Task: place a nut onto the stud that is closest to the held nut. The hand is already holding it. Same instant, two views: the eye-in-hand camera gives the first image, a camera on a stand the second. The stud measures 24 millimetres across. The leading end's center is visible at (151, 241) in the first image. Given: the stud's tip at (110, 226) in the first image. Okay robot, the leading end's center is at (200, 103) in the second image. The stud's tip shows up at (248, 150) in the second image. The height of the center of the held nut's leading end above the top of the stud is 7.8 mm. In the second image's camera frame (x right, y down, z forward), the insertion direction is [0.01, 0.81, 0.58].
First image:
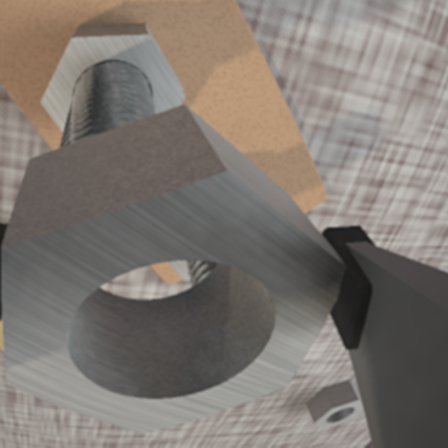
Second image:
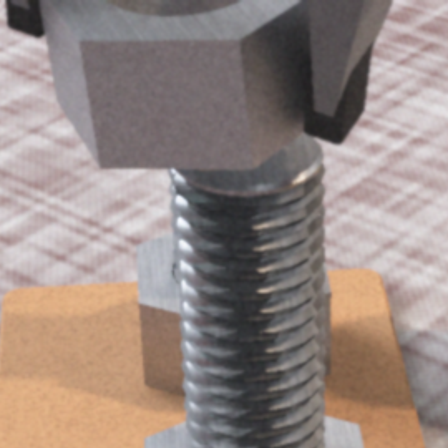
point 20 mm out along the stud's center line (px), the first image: (111, 315)
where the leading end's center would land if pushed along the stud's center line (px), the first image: (147, 212)
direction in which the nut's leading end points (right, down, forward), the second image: [0.07, 0.79, 0.61]
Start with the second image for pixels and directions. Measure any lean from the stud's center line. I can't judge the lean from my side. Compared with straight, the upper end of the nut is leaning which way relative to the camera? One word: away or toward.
toward
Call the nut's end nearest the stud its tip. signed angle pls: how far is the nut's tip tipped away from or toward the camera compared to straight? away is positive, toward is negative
+2.2°
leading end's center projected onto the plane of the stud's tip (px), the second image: (202, 150)
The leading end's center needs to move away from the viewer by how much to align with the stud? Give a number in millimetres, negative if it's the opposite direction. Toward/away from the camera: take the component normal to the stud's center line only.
-0.8
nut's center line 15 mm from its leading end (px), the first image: (166, 309)
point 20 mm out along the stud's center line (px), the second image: (244, 29)
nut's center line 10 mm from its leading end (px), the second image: (192, 43)
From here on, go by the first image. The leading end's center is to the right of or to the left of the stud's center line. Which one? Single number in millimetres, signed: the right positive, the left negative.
+6.5
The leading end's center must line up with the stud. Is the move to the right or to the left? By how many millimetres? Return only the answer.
6.5 mm left
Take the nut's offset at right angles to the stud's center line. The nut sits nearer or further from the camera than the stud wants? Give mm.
Nearer, 2.6 mm.
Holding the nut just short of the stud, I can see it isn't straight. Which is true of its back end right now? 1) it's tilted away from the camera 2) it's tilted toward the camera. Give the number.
2
